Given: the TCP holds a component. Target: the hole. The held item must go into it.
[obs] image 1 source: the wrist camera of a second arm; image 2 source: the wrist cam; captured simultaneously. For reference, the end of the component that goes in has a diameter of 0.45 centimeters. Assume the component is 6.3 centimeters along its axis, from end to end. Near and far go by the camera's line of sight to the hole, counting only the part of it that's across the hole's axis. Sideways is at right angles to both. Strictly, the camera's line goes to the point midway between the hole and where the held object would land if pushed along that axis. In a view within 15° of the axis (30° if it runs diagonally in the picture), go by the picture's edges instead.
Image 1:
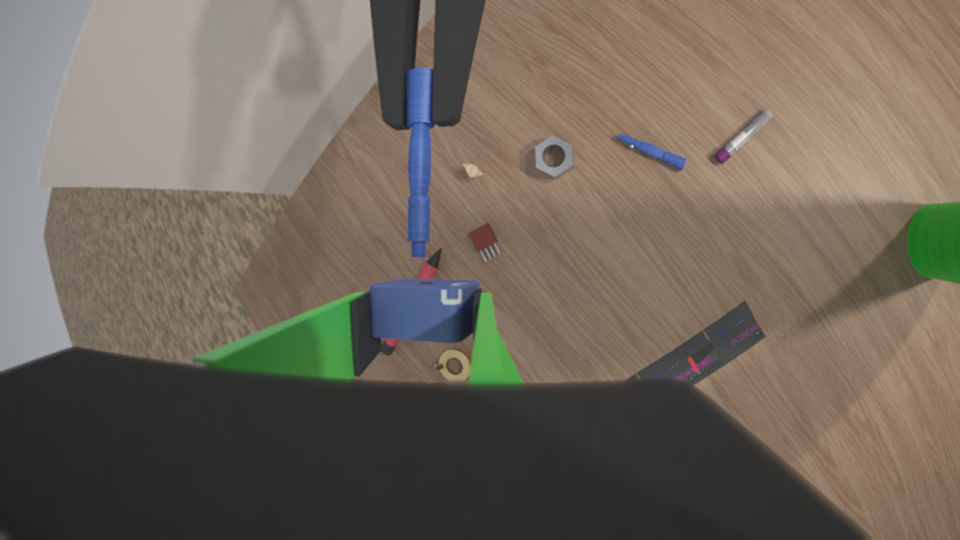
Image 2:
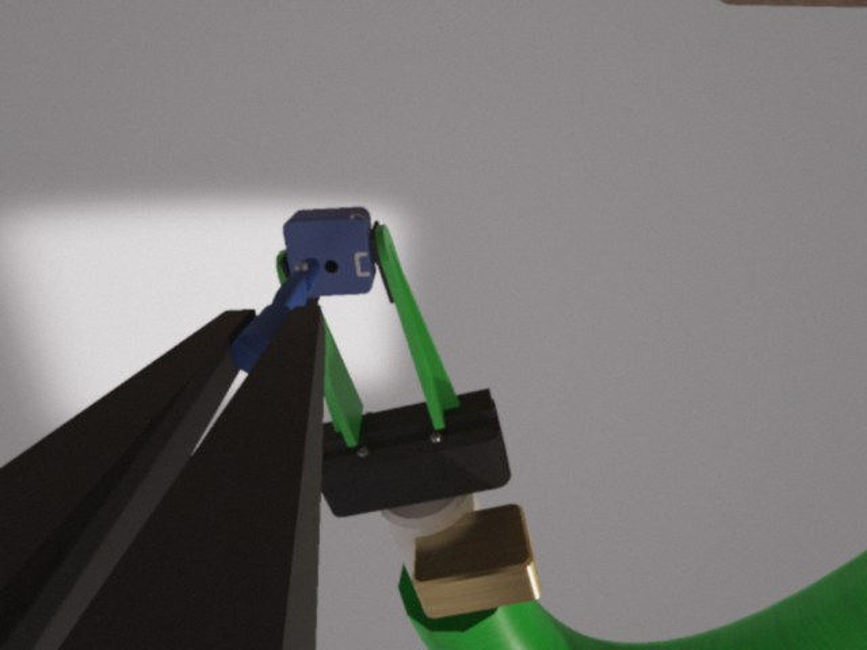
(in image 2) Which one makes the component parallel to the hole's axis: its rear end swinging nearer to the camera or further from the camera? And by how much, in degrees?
0°
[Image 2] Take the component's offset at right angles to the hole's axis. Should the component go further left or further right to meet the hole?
right
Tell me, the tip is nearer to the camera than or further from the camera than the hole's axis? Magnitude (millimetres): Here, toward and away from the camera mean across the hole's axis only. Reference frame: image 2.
Nearer, 1 mm
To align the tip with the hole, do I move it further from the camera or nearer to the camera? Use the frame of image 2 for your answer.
Further
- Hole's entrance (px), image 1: (426, 283)
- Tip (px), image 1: (418, 257)
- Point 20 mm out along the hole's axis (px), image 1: (426, 219)
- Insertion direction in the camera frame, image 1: [-0.01, 1.00, 0.05]
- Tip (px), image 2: (313, 263)
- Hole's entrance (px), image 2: (331, 266)
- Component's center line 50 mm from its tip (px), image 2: (272, 329)
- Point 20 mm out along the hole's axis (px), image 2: (320, 287)
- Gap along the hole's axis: 8 mm
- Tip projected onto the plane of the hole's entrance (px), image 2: (317, 256)
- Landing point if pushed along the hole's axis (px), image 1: (418, 281)
